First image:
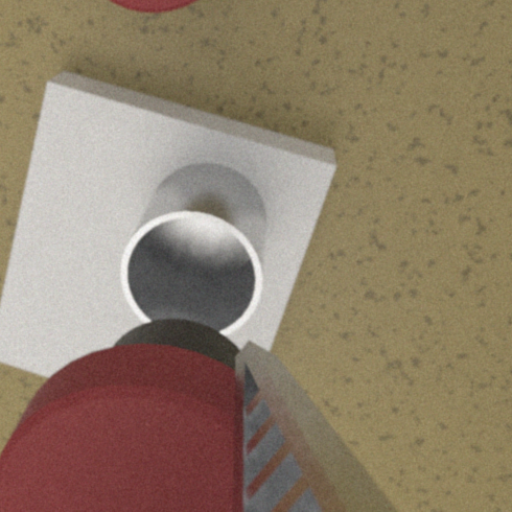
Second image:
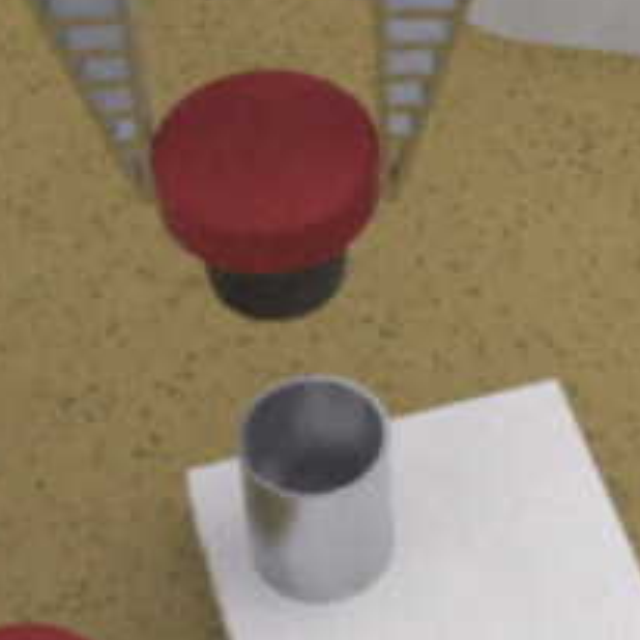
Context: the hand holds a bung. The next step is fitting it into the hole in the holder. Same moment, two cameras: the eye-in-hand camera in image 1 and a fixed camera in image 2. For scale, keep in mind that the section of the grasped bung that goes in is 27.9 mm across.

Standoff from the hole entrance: 48.2 mm
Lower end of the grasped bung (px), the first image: (178, 390)
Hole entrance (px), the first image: (190, 278)
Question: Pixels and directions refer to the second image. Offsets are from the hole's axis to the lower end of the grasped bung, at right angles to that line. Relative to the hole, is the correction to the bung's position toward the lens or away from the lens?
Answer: Toward the lens
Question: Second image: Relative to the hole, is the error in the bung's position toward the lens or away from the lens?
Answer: Away from the lens
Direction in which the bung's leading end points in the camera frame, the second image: [0.03, 0.65, 0.76]
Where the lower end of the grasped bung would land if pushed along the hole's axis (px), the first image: (207, 268)
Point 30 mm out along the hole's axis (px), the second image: (305, 339)
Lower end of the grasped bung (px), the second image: (277, 268)
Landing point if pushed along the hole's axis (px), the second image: (292, 429)
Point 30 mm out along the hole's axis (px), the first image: (171, 346)
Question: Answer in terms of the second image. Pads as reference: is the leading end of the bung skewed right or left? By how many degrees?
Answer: 0°
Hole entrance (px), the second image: (313, 435)
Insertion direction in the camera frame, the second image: [0.02, 0.66, 0.75]
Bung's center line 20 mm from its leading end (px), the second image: (269, 193)
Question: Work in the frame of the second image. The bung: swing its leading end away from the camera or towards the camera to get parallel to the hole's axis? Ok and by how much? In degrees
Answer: 1° towards
